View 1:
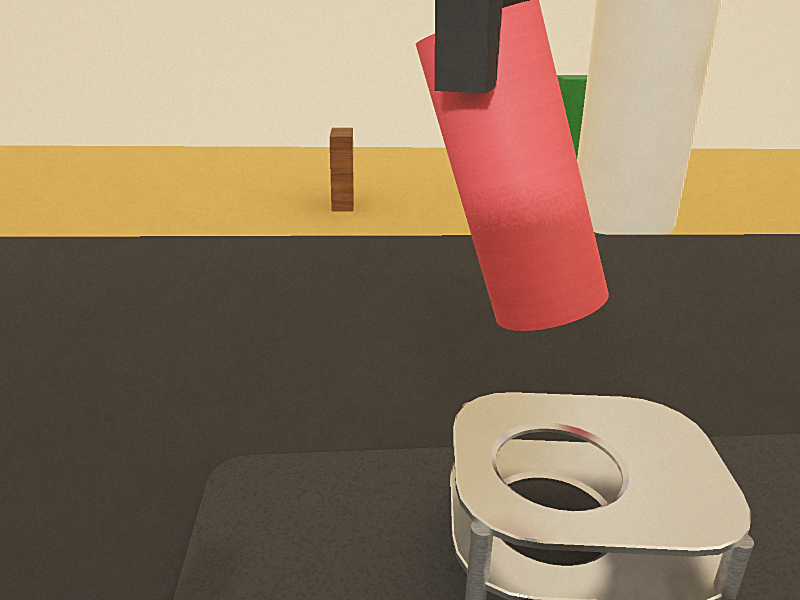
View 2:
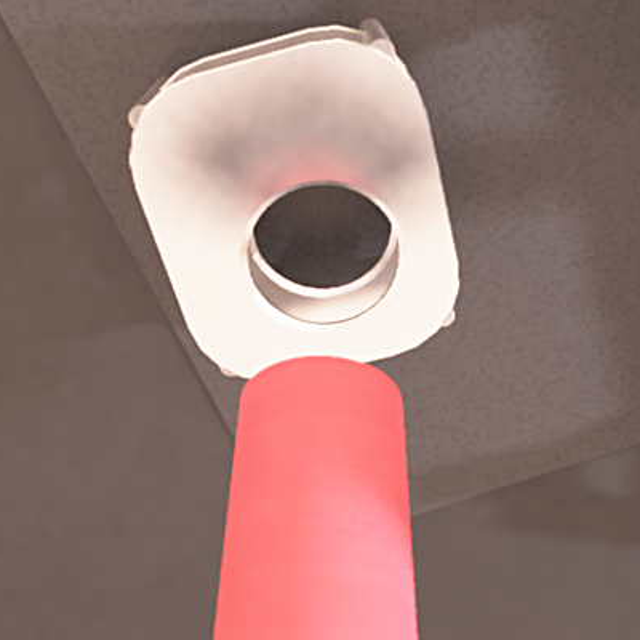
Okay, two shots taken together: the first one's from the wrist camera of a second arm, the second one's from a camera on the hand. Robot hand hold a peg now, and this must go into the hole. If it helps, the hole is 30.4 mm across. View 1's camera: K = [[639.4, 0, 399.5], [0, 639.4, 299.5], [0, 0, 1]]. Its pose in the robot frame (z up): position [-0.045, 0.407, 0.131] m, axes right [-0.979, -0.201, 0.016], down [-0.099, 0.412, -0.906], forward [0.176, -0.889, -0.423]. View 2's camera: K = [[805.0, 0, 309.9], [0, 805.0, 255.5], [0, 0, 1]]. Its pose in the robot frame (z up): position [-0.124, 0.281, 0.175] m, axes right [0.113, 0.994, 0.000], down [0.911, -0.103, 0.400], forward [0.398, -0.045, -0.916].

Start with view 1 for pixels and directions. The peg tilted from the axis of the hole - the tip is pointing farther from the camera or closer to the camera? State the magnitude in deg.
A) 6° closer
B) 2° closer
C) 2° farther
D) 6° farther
B

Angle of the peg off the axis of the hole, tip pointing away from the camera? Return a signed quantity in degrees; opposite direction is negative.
-2

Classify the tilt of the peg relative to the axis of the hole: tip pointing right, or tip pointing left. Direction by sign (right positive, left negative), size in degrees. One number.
20

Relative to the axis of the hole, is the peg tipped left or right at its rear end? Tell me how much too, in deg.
20° left

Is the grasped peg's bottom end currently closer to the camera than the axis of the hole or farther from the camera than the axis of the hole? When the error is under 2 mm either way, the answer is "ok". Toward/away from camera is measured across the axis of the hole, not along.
ok

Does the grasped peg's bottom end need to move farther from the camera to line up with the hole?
No

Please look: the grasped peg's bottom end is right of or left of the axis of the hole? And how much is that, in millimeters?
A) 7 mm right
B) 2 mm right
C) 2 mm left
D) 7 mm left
D

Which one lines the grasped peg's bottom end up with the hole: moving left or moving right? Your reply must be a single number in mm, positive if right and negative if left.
7
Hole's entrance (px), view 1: (558, 462)
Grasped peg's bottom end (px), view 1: (550, 306)
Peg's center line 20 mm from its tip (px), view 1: (528, 220)
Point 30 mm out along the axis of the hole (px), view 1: (574, 355)
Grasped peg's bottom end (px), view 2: (321, 405)
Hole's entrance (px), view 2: (323, 259)
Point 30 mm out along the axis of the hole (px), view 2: (326, 333)
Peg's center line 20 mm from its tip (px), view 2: (318, 527)
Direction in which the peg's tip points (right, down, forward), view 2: [0.03, -0.69, 0.72]
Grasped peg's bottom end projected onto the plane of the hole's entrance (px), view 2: (318, 289)
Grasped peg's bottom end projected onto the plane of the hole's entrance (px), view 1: (531, 454)

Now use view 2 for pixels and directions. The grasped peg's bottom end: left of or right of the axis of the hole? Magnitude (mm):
1 mm left

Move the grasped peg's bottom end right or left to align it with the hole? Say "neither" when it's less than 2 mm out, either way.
neither
